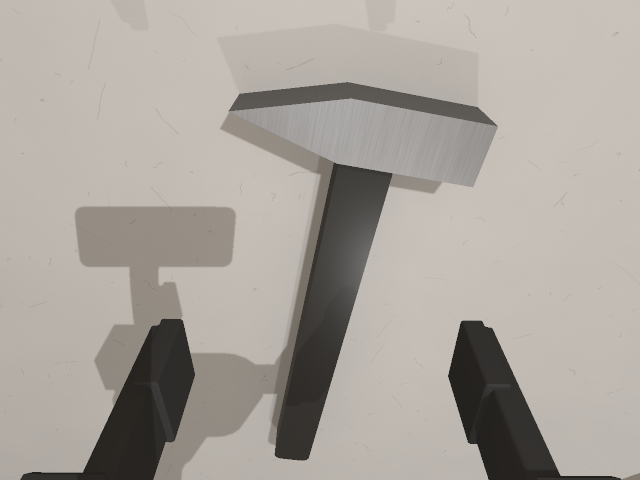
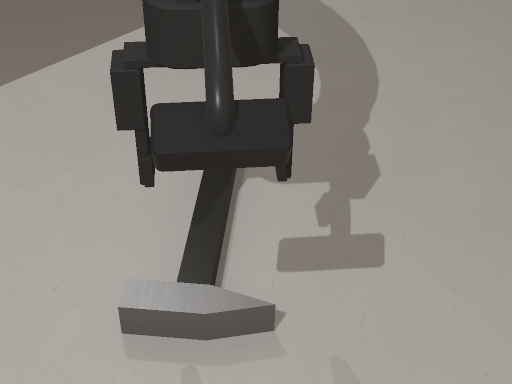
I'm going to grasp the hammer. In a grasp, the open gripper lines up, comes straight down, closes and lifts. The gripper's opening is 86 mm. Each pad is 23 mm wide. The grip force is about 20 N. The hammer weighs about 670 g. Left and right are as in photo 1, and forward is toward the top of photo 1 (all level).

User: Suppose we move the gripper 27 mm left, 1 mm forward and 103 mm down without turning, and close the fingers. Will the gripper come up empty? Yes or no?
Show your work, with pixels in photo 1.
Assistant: Open fingertips: (187, 199) and (351, 200)
Their height above the table: 8 mm
Way in: a finger hits the hammer at (353, 233).
Answer: Yes

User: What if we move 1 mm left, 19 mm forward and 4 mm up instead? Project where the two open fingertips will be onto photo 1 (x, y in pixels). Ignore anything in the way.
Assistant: (172, 314) and (463, 316)
